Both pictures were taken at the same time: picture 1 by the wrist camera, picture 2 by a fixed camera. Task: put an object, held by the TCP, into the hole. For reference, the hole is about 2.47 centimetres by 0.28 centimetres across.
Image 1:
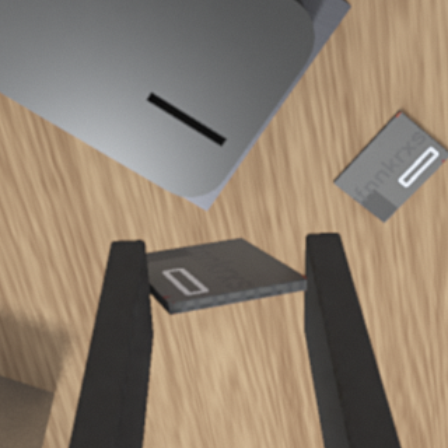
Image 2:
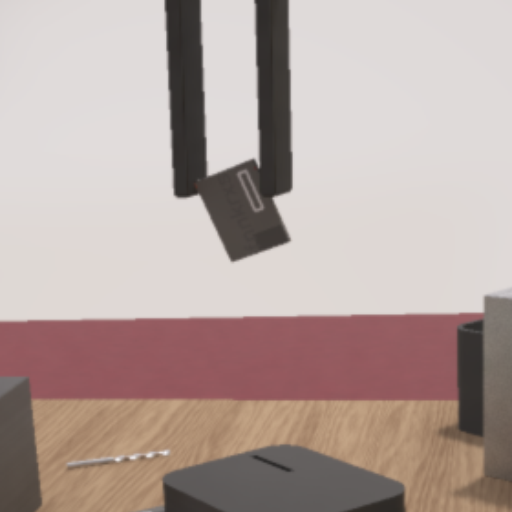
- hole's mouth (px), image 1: (187, 119)
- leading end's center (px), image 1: (183, 251)
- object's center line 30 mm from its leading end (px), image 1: (236, 293)
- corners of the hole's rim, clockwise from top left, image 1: (151, 91), (227, 138), (221, 147), (145, 100)
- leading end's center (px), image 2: (261, 251)
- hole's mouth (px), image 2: (271, 463)
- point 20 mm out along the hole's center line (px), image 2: (269, 412)
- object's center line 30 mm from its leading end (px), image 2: (226, 175)
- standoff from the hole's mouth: 79.7 mm
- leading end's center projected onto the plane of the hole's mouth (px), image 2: (271, 463)
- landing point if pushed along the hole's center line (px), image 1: (186, 119)
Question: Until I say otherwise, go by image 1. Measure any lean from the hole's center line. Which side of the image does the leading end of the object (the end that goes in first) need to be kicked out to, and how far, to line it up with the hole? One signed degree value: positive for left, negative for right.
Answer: -17°
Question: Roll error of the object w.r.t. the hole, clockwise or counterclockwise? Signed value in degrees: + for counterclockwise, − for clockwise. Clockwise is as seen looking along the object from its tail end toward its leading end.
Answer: 35
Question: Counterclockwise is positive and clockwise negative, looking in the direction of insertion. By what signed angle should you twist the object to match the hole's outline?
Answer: -35°
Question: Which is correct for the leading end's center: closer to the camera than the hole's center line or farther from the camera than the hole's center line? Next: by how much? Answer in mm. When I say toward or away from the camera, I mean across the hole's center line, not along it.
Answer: 0.0 mm
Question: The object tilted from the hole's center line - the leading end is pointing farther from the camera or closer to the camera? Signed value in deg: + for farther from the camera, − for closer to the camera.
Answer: 14
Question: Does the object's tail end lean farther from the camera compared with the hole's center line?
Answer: no
